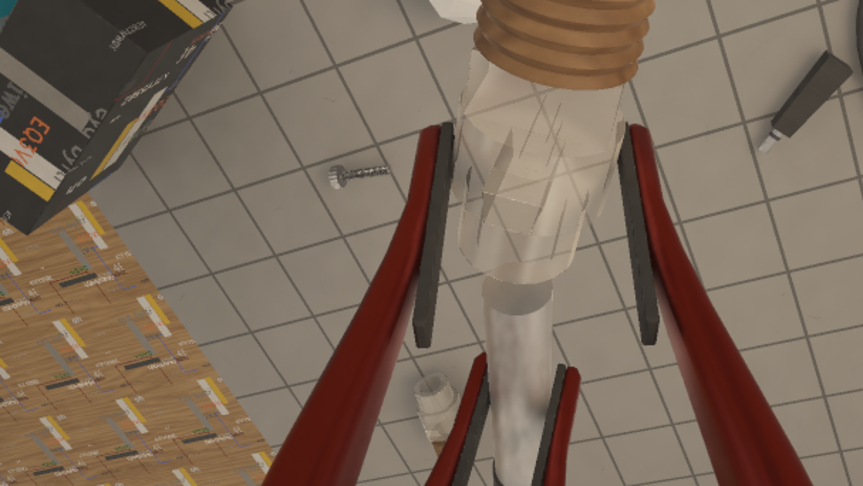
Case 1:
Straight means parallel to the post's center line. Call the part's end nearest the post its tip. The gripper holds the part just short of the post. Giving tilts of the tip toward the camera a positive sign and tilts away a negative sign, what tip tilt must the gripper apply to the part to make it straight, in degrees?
-4.7°
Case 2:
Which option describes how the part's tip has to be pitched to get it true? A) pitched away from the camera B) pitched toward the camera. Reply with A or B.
A
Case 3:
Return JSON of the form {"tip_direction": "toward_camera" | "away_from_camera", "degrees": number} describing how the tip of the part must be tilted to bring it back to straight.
{"tip_direction": "away_from_camera", "degrees": 4.7}
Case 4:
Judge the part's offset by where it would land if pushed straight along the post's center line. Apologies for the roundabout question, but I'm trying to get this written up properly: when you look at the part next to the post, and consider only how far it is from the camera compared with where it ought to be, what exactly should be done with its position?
Move it closer to the camera
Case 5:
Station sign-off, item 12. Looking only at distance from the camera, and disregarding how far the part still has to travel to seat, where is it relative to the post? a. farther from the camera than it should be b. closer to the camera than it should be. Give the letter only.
a
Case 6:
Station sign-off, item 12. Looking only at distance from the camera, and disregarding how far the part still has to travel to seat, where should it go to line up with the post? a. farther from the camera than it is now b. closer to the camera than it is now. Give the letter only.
b
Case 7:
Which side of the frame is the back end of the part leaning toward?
Right
